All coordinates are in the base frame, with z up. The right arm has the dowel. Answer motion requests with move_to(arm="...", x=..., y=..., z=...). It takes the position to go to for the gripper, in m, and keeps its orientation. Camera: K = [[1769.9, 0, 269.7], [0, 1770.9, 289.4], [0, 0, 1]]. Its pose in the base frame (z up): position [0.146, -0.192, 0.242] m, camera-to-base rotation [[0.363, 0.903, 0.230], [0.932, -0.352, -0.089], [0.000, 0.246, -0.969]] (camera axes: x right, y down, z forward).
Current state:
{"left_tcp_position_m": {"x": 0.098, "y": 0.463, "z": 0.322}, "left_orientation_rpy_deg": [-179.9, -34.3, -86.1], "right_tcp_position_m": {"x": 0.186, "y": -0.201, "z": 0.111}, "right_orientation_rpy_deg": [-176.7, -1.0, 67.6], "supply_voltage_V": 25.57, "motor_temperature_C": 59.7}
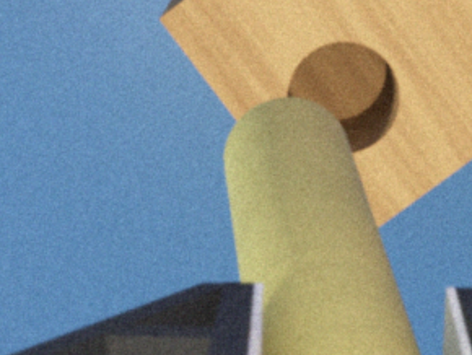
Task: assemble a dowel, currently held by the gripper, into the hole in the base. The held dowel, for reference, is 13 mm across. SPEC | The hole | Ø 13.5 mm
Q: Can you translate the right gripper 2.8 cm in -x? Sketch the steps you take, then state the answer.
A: Now at {"x": 0.186, "y": -0.201, "z": 0.111}
Move by {"x": -0.028, "y": 0.000, "z": 0.000}
x: 0.186 - 0.028 = 0.158
y: -0.201 + 0.000 = -0.201
z: 0.111 + 0.000 = 0.111
Final answer: move_to(arm="right", x=0.158, y=-0.201, z=0.111)
